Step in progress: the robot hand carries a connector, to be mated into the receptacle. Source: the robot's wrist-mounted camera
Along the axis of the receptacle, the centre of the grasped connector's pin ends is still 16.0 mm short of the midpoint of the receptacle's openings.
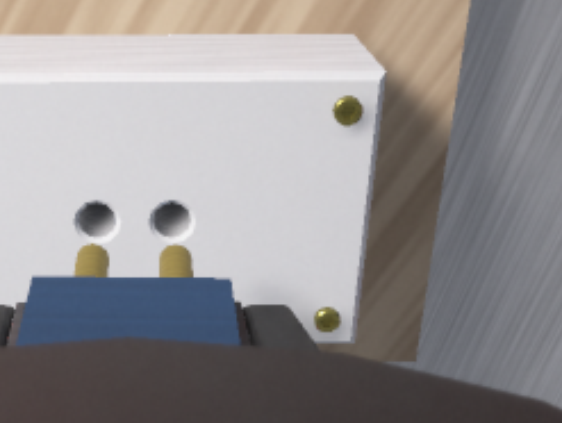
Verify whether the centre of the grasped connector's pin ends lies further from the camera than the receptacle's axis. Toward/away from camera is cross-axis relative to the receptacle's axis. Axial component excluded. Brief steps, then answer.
Tip at (134, 258), receptacle at (134, 222)
Gap along the axis ≈ 16.0 mm
Pushed straight in, it lands at (134, 216)
Its miss has a component of 5.6 px nearer to the camera
Scale that way ≈ 5.8 px/mm
Offset = 5.6 / 5.8 = 1.0 mm
=> no

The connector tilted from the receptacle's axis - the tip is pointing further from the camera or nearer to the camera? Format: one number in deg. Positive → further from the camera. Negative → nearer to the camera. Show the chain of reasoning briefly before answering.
Tip at (134, 258)
20 mm back along its center line: (131, 329)
If it were straight, that would be at (133, 325)
The difference has a component of 4.0 px further from the camera
At about 6.87 px/mm, that's 4.0 / 6.87 = 0.6 mm
Its rear end leans asin(0.6 / 20) = 2° that way, so its tip points nearer to the camera
=> -2

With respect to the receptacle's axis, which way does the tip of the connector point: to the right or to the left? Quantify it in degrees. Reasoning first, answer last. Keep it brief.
Tip at (134, 258)
20 mm back along its center line: (131, 329)
If it were straight, that would be at (133, 325)
The difference has a component of 2.0 px to the left
At about 7.86 px/mm, that's 2.0 / 7.86 = 0.3 mm
Its rear end leans asin(0.3 / 20) = 1° that way, so its tip points to the right
=> 1° right

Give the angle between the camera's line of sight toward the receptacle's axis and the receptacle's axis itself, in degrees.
23

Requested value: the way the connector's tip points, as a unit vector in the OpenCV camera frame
[0.02, -0.50, 0.87]

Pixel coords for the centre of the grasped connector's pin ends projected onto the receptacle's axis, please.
(134, 264)
